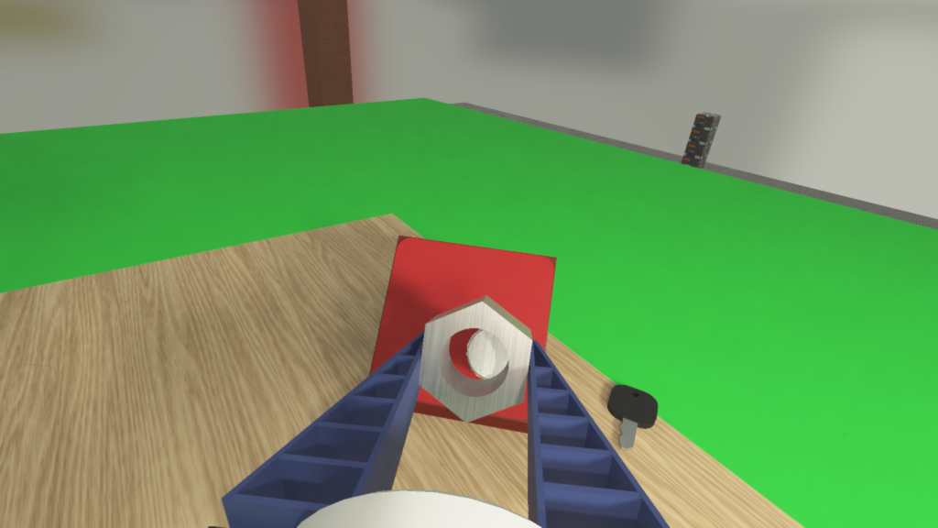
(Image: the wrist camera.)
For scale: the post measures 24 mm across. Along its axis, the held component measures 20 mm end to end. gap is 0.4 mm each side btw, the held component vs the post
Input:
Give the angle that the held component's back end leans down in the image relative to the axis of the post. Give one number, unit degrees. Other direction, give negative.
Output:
16
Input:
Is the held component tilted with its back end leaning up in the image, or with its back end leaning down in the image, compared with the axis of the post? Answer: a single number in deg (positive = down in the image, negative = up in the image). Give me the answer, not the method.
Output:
16
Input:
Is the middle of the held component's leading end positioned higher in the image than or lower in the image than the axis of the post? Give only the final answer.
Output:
Higher
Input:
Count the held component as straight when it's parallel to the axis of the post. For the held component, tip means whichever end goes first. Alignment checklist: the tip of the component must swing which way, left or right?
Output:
left
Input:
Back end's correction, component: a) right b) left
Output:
a
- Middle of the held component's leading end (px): [479, 349]
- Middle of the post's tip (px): [493, 353]
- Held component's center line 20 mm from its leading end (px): [474, 362]
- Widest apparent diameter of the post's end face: 51 px
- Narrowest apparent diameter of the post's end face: 50 px
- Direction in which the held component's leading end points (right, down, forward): [0.11, -0.04, 0.99]
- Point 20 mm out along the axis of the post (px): [492, 350]
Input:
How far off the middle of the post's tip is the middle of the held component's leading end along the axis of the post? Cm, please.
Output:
Hard to tell from nearly end-on: about 0.7 to 2.7 cm. A look from the side would help.
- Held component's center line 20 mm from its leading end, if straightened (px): [476, 346]
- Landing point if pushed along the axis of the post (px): [480, 350]
